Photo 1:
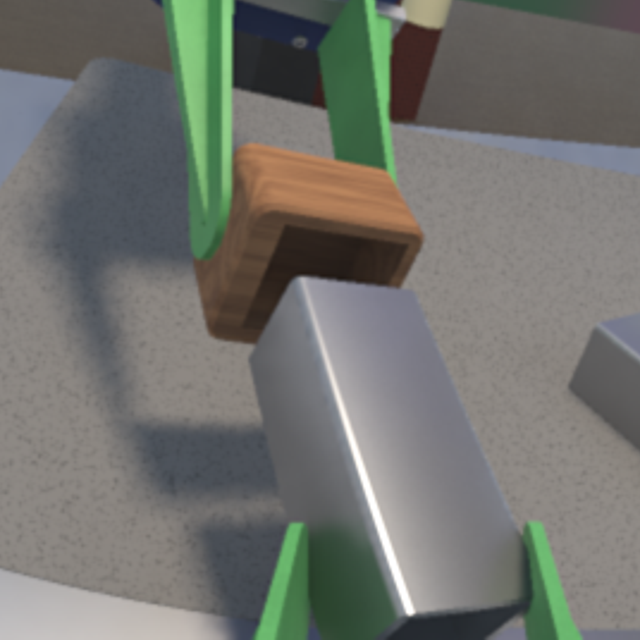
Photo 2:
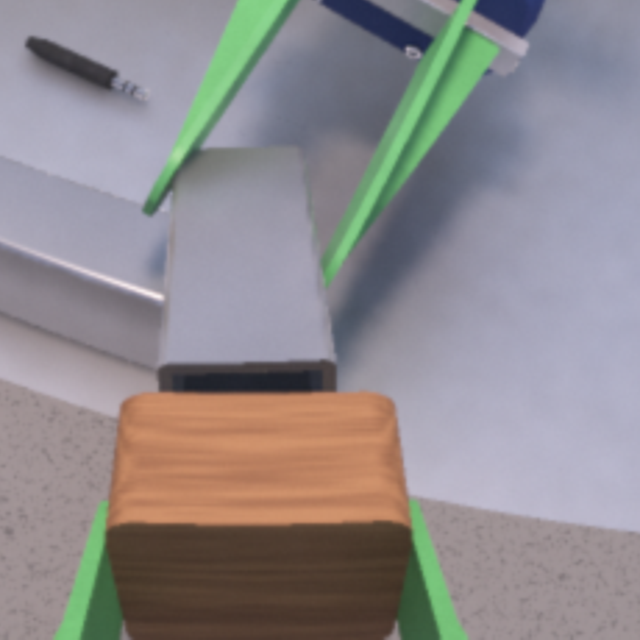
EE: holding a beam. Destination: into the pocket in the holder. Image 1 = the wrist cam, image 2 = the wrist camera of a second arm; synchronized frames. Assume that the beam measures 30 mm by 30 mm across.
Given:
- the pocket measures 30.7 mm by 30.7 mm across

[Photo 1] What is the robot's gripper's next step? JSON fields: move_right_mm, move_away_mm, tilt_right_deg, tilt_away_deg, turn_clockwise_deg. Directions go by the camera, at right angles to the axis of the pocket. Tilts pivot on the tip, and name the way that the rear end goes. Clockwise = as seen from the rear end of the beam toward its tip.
{"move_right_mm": 2.1, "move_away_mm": -2.5, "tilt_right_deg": 3, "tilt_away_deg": -6, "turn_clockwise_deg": -1}
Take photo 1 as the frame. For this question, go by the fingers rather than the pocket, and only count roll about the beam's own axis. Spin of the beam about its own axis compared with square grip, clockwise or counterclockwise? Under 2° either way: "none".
clockwise
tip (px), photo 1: [331, 328]
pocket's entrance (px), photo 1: [324, 287]
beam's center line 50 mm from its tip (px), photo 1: [397, 525]
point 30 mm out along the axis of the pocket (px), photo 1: [362, 380]
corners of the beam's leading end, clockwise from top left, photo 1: [294, 275], [419, 290], [363, 373], [245, 363]
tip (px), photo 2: [248, 424]
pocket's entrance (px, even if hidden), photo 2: [247, 462]
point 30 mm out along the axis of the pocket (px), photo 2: [247, 334]
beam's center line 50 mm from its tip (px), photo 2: [243, 262]
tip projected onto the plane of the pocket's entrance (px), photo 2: [248, 472]
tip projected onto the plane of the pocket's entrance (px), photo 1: [319, 297]
